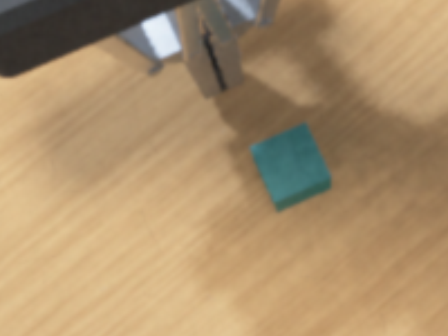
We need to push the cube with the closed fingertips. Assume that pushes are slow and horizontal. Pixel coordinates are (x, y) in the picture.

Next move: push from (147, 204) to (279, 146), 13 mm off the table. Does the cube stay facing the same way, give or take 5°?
No
